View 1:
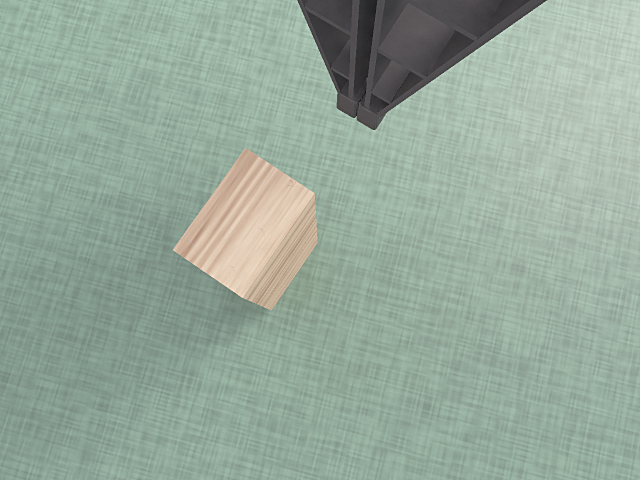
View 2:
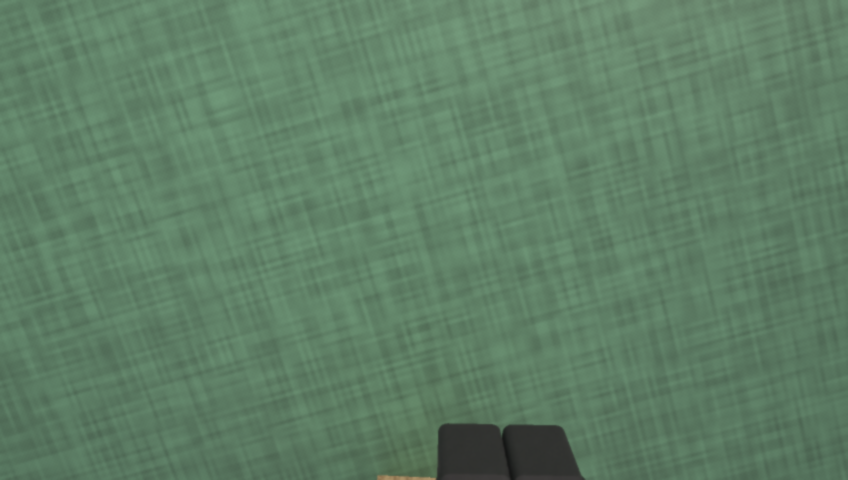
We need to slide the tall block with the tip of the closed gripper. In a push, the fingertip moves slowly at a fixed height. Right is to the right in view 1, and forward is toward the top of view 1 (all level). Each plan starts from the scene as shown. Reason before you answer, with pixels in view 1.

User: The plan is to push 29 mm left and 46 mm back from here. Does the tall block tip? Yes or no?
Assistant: Center of mass: [261, 245]
Path: [368, 99] to [282, 231]
The push is 81 mm up, and the edge of the base is 20 mm past the center of mass.
Tipping takes table friction over about 0.2, and most tables have more.
Answer: Yes

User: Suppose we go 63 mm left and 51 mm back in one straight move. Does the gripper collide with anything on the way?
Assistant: Path of the gripper's tip: [368, 99] to [180, 246]
Height above the table: 81 mm to 81 mm
After 36 mm, a finger hits the tall block at [257, 171].
Answer: Yes.

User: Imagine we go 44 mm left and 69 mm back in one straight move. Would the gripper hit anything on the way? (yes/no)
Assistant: Path of the gripper's tip: [368, 99] to [236, 298]
Height above the table: 81 mm to 81 mm
After 34 mm, a finger hits the tall block at [282, 179].
Answer: yes

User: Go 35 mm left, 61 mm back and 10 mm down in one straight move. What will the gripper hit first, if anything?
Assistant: Path of the gripper's tip: [368, 99] to [266, 276]
Height above the table: 81 mm to 71 mm
After 34 mm, a finger hits the tall block at [287, 185].
Answer: The tall block
